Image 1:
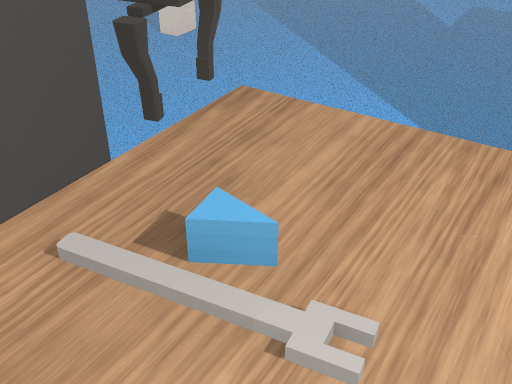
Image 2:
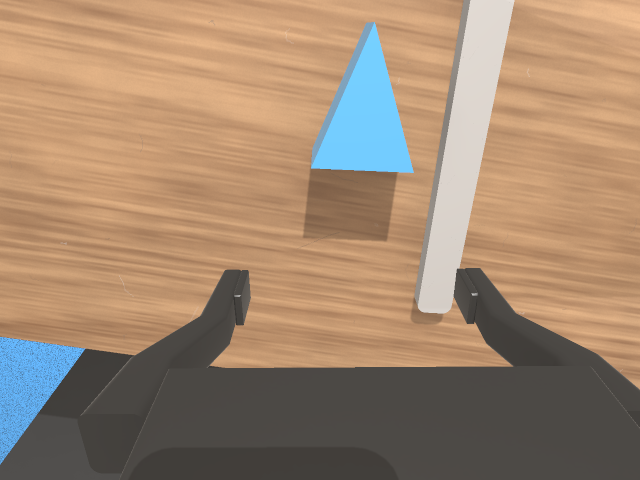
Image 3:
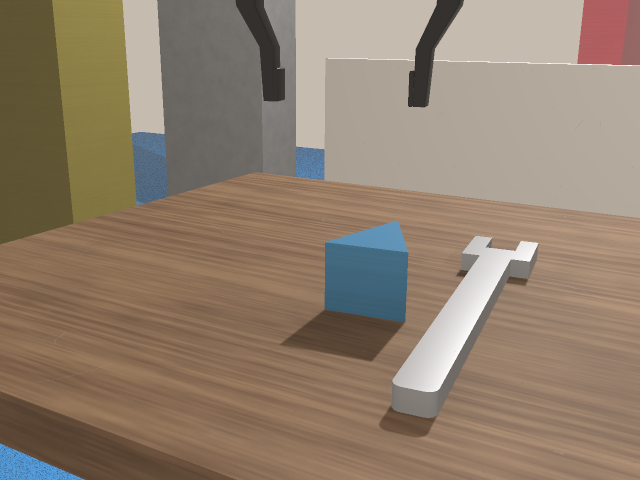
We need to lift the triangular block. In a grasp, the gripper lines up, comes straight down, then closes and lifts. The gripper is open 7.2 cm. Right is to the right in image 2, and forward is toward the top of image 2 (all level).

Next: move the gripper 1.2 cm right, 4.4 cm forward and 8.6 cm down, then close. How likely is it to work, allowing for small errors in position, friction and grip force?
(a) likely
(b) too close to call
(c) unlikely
b
